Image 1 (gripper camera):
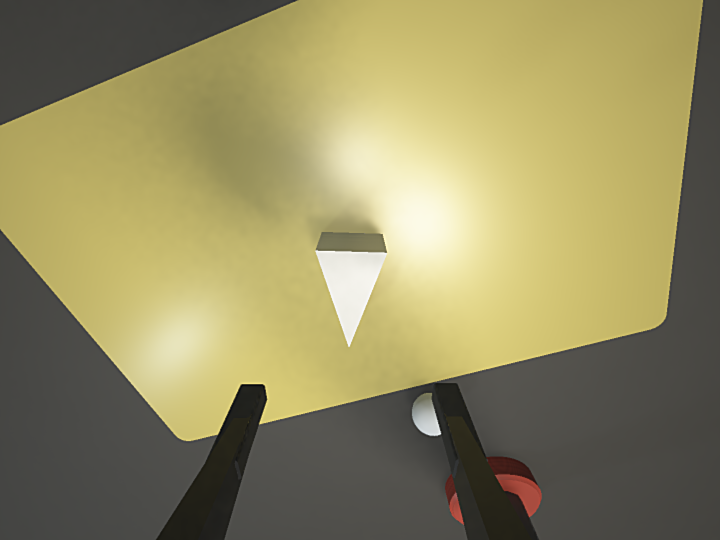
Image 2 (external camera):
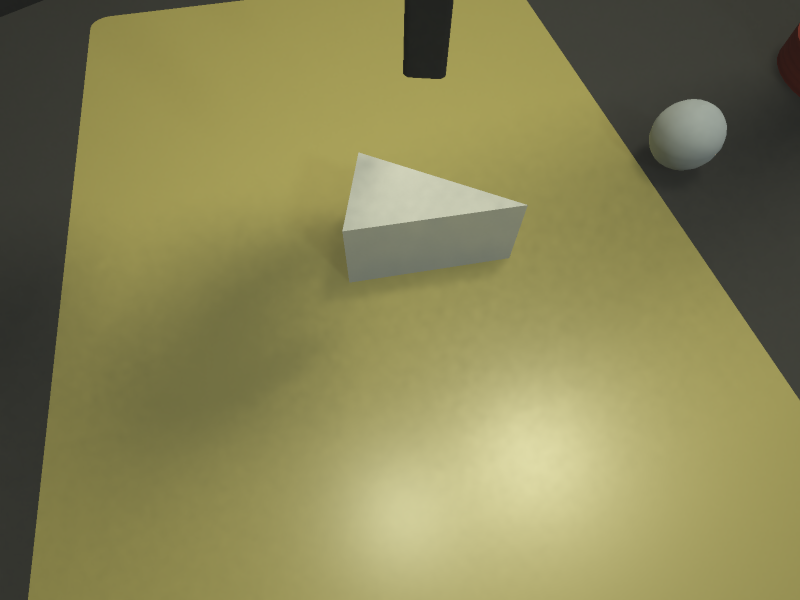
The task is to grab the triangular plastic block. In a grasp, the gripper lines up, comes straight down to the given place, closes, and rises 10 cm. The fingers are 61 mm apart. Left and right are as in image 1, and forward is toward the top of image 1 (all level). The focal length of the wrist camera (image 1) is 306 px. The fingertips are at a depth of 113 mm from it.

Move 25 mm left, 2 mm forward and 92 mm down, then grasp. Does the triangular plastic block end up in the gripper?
No

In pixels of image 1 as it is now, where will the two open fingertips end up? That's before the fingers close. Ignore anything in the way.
(265, 276) and (361, 276)
